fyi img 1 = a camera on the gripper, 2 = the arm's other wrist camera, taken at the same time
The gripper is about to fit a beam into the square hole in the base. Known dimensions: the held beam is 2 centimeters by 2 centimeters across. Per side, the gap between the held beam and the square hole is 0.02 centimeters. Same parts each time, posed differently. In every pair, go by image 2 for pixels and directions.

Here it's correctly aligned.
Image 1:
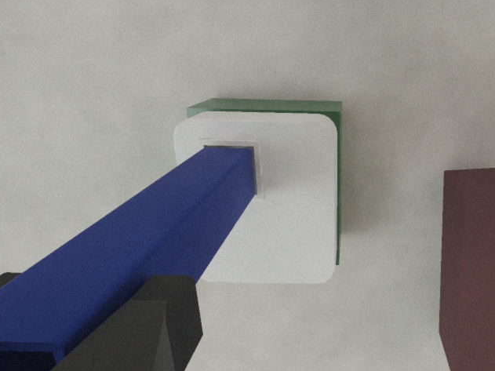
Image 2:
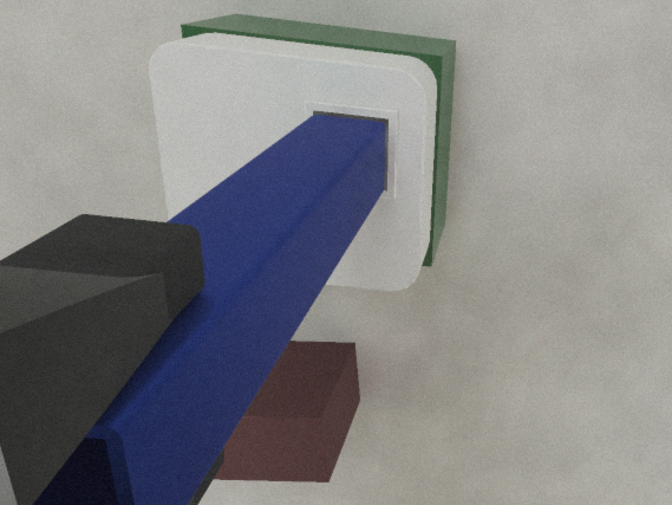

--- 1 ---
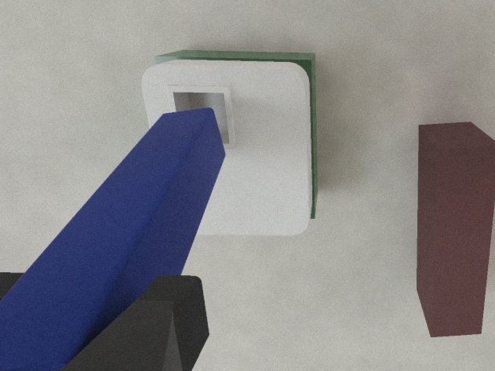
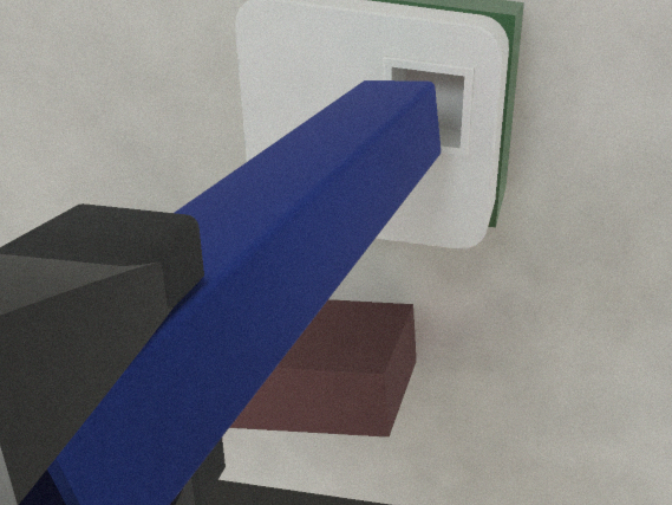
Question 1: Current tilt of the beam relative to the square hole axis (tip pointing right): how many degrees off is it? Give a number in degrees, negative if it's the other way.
6

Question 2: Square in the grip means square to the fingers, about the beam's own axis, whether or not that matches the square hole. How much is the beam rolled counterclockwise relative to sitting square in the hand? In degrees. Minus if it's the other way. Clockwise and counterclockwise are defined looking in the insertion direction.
7

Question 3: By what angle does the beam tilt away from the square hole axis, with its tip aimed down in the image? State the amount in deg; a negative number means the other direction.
-3

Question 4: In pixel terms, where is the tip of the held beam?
[401, 119]

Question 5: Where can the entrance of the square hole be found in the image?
[426, 108]

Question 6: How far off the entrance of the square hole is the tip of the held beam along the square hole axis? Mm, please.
14.3 mm

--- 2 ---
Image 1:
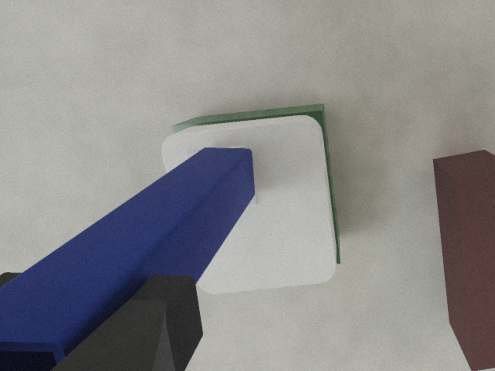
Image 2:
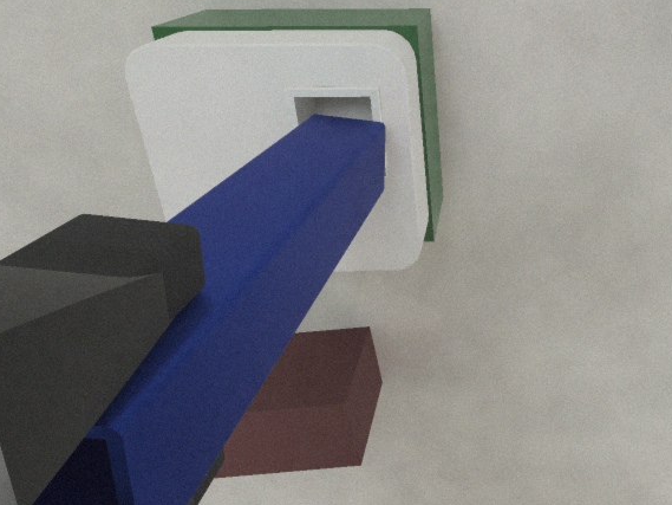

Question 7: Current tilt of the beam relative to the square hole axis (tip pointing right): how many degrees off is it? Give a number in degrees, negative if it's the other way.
2

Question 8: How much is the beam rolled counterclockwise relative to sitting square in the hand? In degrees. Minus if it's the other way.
0

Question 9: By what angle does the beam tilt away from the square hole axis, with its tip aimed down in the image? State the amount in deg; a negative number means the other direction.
3

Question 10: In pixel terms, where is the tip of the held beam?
[348, 154]

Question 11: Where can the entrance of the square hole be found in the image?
[337, 134]

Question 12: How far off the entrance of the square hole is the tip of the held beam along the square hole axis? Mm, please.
4.0 mm

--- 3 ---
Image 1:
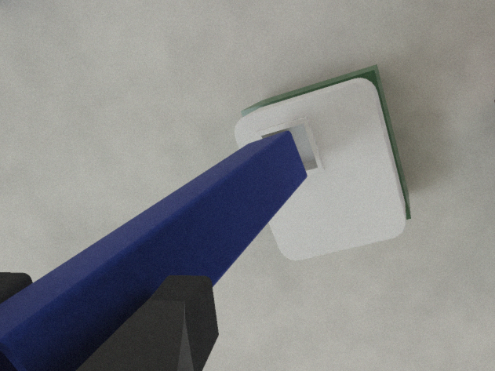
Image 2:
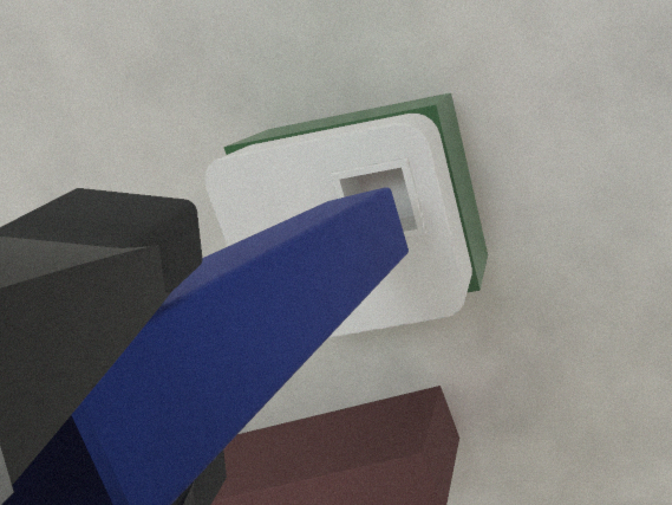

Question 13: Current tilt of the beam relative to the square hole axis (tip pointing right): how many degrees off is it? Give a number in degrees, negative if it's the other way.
1

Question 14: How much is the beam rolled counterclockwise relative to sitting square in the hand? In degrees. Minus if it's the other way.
20

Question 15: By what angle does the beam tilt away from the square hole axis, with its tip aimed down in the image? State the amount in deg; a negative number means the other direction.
6

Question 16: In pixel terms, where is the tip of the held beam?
[366, 228]

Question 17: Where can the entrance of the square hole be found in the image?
[378, 204]

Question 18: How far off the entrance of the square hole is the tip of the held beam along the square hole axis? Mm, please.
26.4 mm

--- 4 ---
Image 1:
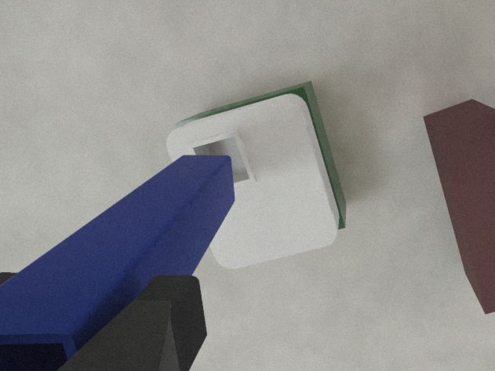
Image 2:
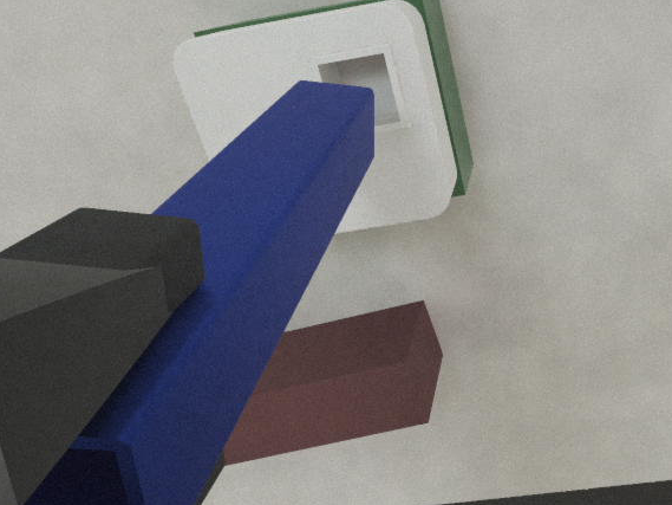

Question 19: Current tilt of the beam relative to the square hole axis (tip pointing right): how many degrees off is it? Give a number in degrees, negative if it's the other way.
-1

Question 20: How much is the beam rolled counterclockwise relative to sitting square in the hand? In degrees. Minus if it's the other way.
0

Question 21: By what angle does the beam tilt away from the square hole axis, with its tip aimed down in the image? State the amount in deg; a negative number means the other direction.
-4

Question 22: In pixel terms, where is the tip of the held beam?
[336, 121]

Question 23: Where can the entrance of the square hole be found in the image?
[359, 93]

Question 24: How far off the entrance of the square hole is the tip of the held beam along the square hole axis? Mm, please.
29.6 mm

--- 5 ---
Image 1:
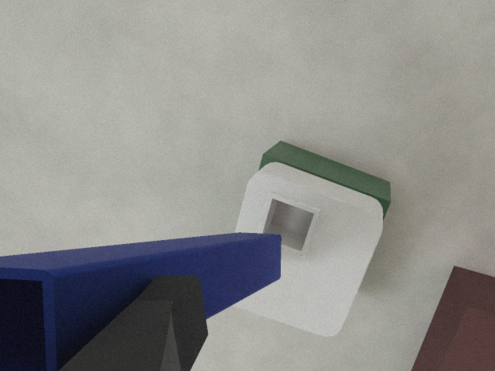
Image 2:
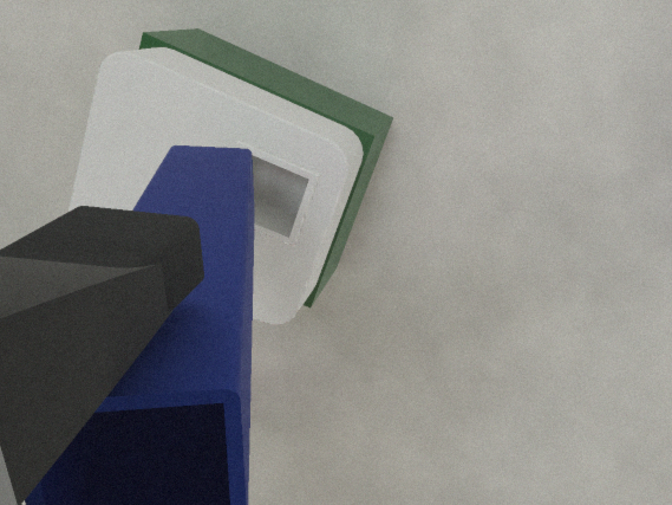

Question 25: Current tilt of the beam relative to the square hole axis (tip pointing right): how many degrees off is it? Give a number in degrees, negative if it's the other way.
-18

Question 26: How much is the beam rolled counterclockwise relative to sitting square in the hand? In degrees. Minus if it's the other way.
-1

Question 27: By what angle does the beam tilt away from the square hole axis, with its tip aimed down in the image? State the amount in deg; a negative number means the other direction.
0

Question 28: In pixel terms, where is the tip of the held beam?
[213, 184]

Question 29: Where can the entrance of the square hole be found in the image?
[266, 195]

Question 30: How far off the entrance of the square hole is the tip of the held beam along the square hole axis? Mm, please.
23.2 mm
